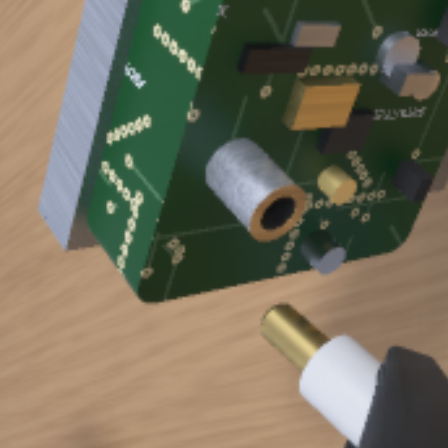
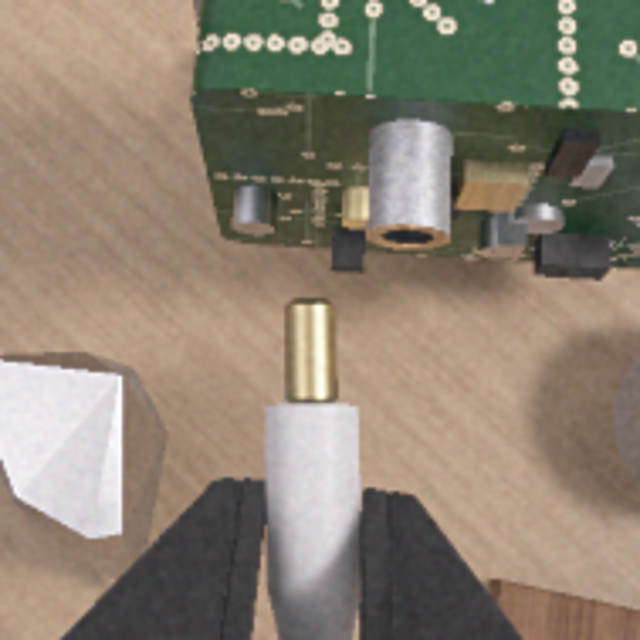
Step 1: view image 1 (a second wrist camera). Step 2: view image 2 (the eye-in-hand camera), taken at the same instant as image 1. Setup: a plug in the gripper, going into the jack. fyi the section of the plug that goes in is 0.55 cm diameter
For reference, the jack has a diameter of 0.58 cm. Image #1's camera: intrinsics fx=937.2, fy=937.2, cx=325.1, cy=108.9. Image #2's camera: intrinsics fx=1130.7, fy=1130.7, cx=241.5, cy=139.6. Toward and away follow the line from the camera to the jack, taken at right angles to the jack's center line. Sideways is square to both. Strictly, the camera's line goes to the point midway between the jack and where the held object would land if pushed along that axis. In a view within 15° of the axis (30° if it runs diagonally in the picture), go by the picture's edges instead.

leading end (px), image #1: [272, 316]
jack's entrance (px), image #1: [278, 213]
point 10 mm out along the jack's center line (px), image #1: [320, 258]
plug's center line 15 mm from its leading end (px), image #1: [349, 386]
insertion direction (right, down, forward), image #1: [-0.59, -0.52, 0.62]
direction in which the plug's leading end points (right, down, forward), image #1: [-0.67, -0.44, 0.59]
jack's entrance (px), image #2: [407, 236]
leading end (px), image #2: [309, 300]
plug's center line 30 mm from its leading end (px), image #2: [314, 607]
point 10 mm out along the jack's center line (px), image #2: [405, 326]
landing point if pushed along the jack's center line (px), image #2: [314, 221]
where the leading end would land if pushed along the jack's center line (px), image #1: [238, 275]
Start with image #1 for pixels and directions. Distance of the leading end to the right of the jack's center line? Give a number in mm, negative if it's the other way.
-9.8
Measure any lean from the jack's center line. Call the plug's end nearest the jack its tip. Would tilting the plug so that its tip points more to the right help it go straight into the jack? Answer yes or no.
yes
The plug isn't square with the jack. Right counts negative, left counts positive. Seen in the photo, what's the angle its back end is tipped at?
-7°
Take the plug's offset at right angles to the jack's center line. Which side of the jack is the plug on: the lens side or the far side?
the far side
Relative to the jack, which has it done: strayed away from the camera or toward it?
away
